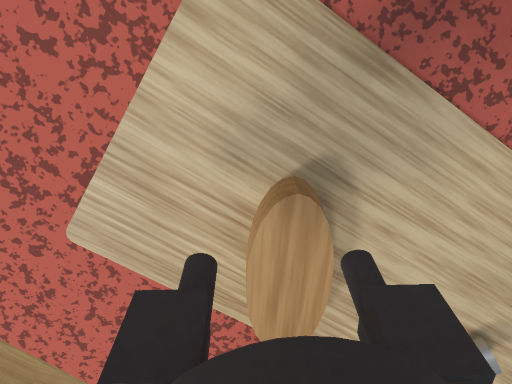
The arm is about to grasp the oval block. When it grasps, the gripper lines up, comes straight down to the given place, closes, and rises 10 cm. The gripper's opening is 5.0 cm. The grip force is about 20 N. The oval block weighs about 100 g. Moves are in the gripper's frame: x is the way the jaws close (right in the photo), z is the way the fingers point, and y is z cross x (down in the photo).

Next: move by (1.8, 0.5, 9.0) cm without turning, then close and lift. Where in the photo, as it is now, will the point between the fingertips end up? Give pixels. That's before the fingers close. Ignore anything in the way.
(296, 182)

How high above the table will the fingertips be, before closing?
1.3 cm

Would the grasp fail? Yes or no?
Yes

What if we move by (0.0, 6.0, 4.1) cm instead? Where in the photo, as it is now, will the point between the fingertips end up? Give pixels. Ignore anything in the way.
(272, 304)

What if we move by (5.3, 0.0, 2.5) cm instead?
(387, 227)
